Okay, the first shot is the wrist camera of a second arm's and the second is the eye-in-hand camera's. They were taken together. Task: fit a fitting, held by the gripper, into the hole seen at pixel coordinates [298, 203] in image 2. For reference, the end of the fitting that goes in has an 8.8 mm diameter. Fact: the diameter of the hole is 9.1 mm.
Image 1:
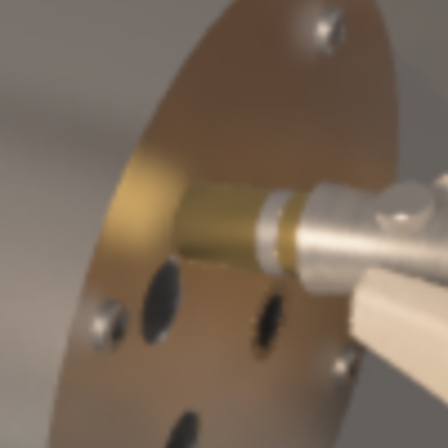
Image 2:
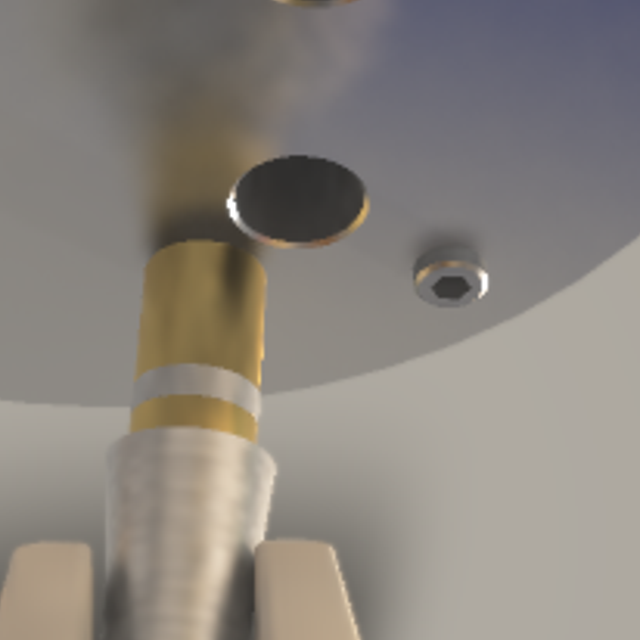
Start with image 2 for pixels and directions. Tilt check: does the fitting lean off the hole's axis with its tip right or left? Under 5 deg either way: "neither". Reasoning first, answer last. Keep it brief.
Tip at [205, 271]
20 mm back along its center line: [185, 526]
If it were straight, that would be at [199, 506]
The difference has a component of 15.6 px left
At about 15.01 px/mm, that's 15.6 / 15.01 = 1.0 mm
Its tail end leans asin(1.0 / 20) = 3° that way, so its tip points right
Final answer: neither
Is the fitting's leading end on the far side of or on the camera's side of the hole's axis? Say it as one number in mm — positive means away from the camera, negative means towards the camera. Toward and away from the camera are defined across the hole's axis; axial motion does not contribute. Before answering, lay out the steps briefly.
Image 2: tip at [205, 271], hole at [298, 203]
Image 1: tip at [192, 222], hole at [162, 302]
Let g be the gap along the axis, d the offset away from image 2's camera, and s the offset to the right in image 2
s ≈ -6.6 mm
In image 2 it looks 4.8 mm out along the axis: 0.74 g + 0.67 d + 0.02 s = 4.8
In image 1 it looks 0.7 mm out along the axis: 0.92 g - 0.31 d - 0.26 s = 0.7
Solving: g = 1.0 mm, d = 6.3 mm
Final answer: 6.3
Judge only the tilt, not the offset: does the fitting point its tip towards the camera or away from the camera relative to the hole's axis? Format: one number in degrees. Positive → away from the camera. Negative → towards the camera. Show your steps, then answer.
Tip at [205, 271]
20 mm back along its center line: [185, 526]
If it were straight, that would be at [199, 506]
The difference has a component of 23.8 px away from the camera
At about 7.83 px/mm, that's 23.8 / 7.83 = 3.0 mm
Its tail end leans asin(3.0 / 20) = 9° that way, so its tip points towards the camera
Final answer: -9
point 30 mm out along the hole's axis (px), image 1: [414, 378]
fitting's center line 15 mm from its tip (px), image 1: [318, 237]
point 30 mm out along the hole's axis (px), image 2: [304, 579]
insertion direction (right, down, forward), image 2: [0.03, -0.86, 0.51]
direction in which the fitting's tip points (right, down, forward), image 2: [0.08, -0.93, 0.37]
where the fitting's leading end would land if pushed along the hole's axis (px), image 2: [206, 260]
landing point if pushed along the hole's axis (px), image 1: [184, 220]
